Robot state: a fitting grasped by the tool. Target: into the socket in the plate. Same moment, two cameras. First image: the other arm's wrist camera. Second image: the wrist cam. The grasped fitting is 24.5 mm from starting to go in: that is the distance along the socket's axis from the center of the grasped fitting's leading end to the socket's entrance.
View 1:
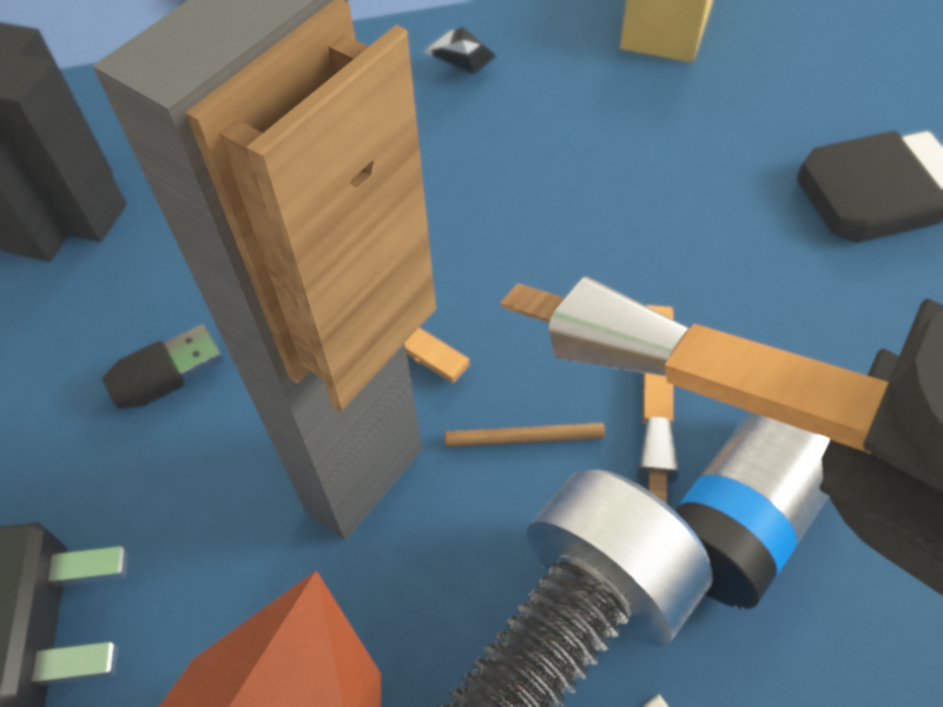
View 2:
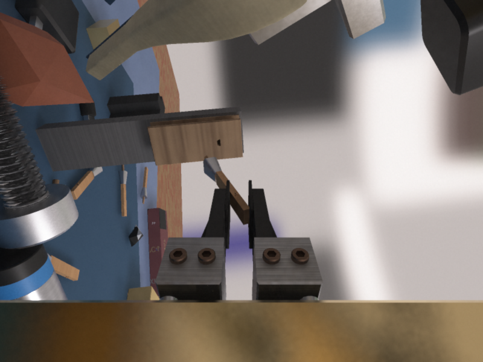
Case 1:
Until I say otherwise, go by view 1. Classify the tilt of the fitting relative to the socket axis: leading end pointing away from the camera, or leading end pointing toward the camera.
Away
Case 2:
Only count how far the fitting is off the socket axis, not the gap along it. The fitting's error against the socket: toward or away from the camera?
Away
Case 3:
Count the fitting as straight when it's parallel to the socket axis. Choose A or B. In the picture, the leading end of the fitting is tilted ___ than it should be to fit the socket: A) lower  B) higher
A
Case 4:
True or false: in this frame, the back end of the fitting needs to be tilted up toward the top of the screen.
False
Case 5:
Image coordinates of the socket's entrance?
(362,176)
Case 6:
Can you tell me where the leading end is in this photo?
(510,297)
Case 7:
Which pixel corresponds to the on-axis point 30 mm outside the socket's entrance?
(547,277)
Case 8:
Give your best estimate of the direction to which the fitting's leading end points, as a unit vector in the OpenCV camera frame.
[-0.79, -0.29, 0.54]
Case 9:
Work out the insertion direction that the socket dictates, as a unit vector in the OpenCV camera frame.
[-0.81, -0.48, 0.34]
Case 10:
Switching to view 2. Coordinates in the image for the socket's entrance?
(218,142)
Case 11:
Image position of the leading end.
(205,158)
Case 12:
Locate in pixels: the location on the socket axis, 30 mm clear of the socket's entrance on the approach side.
(220,161)
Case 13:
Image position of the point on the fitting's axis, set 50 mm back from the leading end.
(236,202)
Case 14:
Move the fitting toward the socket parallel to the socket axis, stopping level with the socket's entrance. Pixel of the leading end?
(206,144)
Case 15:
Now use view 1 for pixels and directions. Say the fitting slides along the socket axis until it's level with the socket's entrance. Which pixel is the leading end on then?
(370,218)
